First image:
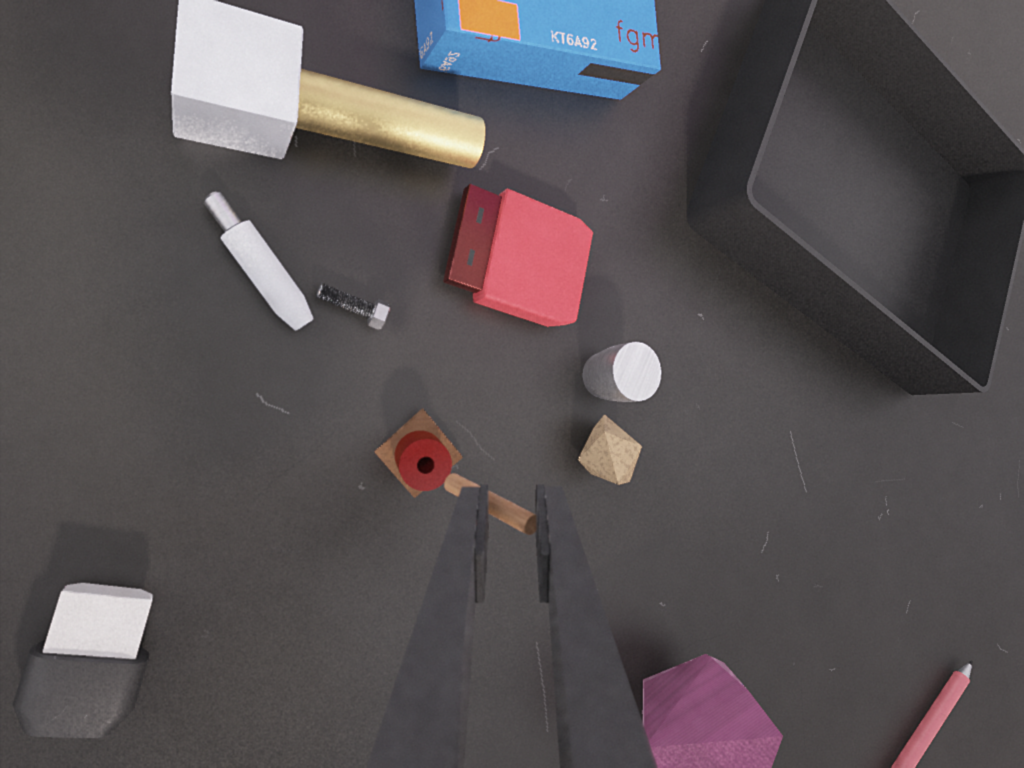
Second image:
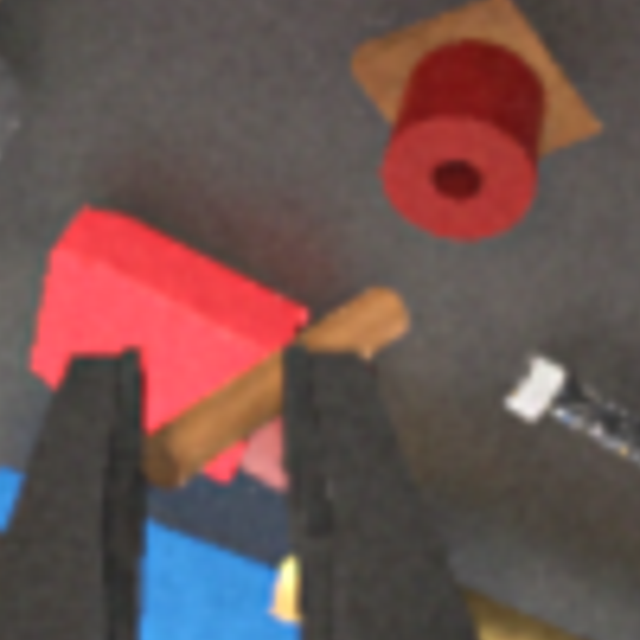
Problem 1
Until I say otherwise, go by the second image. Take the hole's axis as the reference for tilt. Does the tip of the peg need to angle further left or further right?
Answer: Further left
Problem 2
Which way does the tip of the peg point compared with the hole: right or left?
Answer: Right
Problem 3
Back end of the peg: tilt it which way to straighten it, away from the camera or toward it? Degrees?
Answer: Away from the camera, 6°
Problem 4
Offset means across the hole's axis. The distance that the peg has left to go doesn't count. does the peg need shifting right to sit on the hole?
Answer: yes
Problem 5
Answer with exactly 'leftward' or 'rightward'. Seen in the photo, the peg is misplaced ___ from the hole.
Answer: leftward
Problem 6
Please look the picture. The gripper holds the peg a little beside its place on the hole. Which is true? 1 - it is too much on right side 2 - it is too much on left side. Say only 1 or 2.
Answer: 2
